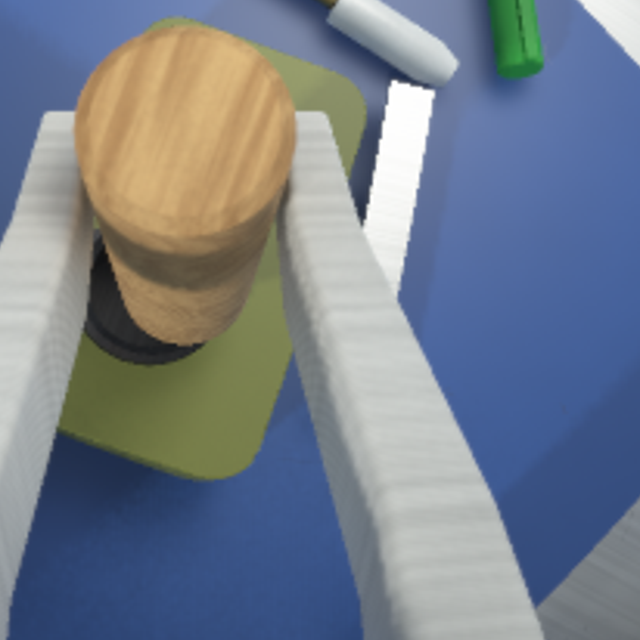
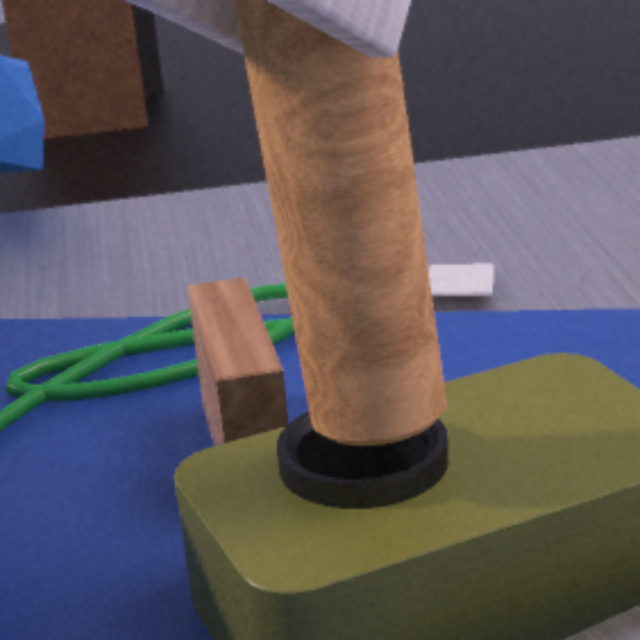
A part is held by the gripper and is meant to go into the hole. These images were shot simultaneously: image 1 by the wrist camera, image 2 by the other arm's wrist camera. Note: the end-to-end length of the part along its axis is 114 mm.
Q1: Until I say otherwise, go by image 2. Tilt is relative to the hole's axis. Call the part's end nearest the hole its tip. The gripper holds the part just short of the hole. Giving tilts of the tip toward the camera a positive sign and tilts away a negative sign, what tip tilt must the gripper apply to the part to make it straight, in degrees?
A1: -5.1°

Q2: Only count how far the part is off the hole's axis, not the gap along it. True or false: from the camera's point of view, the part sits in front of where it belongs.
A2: True

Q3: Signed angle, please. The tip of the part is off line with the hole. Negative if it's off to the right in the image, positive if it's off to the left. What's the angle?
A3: -5.0°

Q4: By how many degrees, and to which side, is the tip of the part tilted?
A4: 5.0° to the right

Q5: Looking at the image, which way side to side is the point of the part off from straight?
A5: Right

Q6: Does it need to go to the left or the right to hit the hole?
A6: left

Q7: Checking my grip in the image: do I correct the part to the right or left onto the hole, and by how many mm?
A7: Left, 4.0 mm

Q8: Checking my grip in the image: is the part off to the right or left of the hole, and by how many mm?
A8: Right, 4.0 mm
